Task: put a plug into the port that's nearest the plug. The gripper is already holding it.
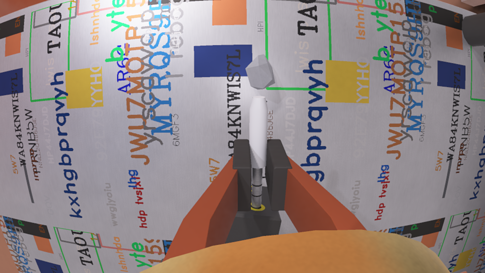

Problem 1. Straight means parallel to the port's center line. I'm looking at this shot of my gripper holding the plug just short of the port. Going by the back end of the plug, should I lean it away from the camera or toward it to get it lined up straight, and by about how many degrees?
Away from the camera, 9°
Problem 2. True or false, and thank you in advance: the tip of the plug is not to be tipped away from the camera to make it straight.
True
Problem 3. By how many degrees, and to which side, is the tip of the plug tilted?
6° to the right
